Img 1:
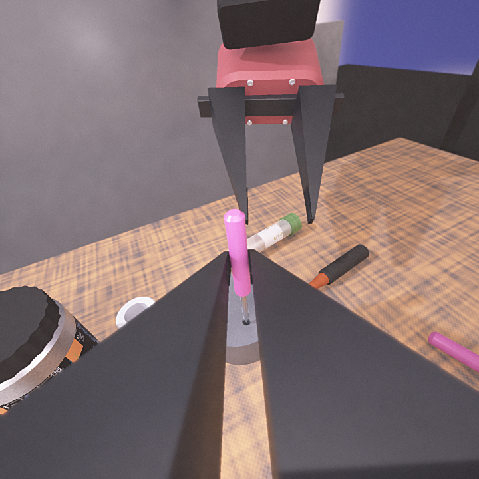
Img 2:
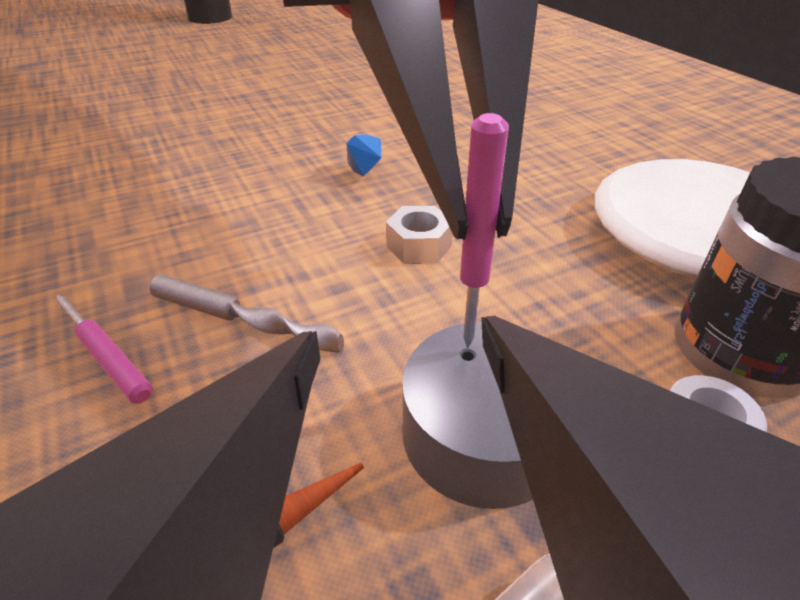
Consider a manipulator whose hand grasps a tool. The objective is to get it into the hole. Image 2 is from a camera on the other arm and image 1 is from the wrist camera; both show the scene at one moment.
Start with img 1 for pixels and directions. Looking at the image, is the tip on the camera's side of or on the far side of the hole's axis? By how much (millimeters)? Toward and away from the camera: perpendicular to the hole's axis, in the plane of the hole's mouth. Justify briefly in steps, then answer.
Img 1: tip at x=246, y=322, hole at x=246, y=321
Img 2: tip at x=467, y=347, hole at x=467, y=354
Let g be the gap along the axis, d the offset away from img 1's camera, and s the offset to the right in img 1
s ≈ -0.2 mm
In img 1 it looks -0.5 mm out along the axis: 0.5 g + 0.86 d = -0.5
In img 2 it looks 2.6 mm out along the axis: 0.69 g - 0.68 d - 0.25 s = 2.6
Solving: g = 2.0 mm, d = -1.7 mm
Answer: Camera's side, 1.7 mm
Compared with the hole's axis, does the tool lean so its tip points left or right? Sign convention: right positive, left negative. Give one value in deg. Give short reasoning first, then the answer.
Tip at x=246, y=322
50 mm back along its center line: x=240, y=272
If it were straight, that would be at x=238, y=275
The difference has a component of 2.4 px right
At about 1.77 px/mm, that's 2.4 / 1.77 = 1.4 mm
Its tail end leans asin(1.4 / 50) = 2° that way, so its tip points left
Answer: -2
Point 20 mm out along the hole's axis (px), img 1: x=244, y=305
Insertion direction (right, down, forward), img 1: [0.10, 0.74, 0.66]
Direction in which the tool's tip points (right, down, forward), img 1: [0.08, 0.77, 0.63]
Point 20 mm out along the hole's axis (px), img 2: x=472, y=315
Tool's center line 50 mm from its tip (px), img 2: x=478, y=241
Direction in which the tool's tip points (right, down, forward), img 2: [0.02, 0.73, 0.69]
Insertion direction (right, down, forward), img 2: [0.00, 0.75, 0.66]
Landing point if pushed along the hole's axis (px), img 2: x=467, y=351
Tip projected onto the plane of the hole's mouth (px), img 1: x=246, y=323
